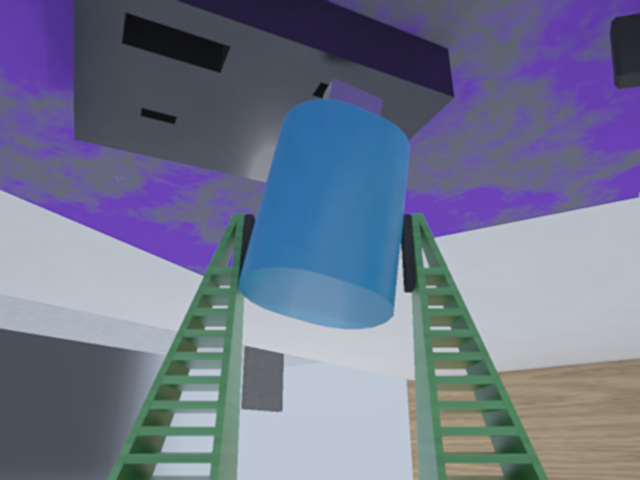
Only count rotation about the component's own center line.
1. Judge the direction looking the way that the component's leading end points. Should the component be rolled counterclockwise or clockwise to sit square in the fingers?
counterclockwise
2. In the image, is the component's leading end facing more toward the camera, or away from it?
away
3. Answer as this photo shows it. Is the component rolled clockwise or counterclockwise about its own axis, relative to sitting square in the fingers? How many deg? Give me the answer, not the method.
clockwise, 22 degrees
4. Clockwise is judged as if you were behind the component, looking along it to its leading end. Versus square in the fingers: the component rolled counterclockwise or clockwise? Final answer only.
clockwise
